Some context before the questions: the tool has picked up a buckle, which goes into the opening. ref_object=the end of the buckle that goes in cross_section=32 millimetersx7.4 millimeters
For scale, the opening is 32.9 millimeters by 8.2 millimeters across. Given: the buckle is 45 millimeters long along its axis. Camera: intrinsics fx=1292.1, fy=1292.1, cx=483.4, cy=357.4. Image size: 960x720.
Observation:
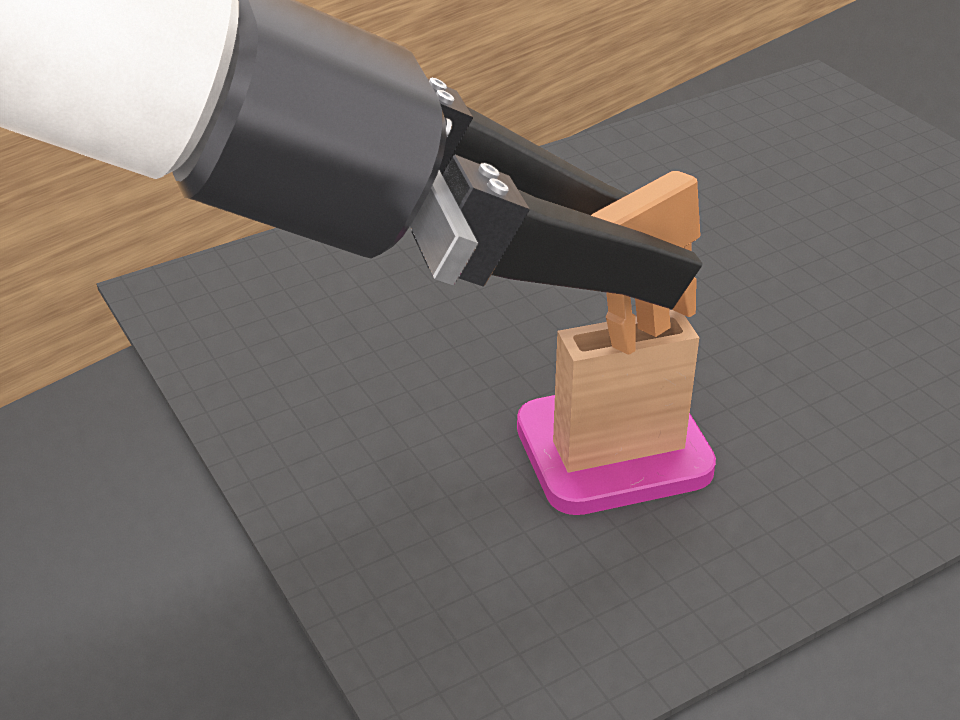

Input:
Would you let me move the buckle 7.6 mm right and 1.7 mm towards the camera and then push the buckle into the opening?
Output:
Not yet. That move goes the wrong way. Swing the buckle's top 9 deg right and 5 deg towards the camera, pivoting on its lower end. Turn it 24 deg clockwise, as seen from its top. Move the buckle 7.6 mm left and 1.7 mm towards the camera. Then push it straight in.

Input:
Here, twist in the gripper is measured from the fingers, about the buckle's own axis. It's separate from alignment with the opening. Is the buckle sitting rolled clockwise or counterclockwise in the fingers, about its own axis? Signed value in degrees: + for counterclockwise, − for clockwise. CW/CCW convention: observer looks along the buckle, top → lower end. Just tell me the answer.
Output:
+24
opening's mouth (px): (628, 334)
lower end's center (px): (654, 329)
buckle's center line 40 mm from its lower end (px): (644, 210)
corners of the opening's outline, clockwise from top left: (571, 335), (674, 316), (684, 332), (580, 352)
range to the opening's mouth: 38.9 cm
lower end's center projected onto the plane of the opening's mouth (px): (653, 333)
